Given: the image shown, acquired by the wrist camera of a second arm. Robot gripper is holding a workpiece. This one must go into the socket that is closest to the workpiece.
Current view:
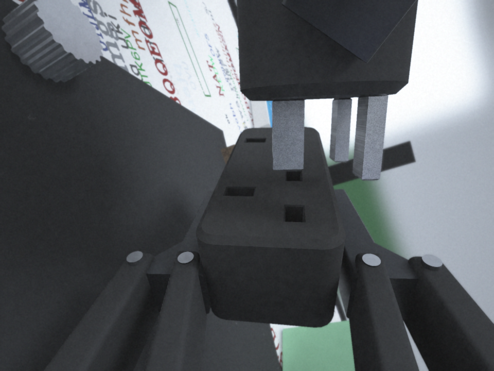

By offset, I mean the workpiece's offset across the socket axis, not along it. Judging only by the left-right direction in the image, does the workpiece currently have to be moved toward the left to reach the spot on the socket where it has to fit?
Yes

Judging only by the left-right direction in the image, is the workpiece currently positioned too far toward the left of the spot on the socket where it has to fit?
No

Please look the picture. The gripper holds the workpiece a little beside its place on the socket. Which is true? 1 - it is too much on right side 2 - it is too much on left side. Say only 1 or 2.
1

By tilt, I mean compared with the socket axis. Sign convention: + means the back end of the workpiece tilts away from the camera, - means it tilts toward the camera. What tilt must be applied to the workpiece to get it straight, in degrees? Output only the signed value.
-14.4

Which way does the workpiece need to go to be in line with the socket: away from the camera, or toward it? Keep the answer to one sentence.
It needs to go away from the camera.

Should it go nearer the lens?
No

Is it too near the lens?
Yes
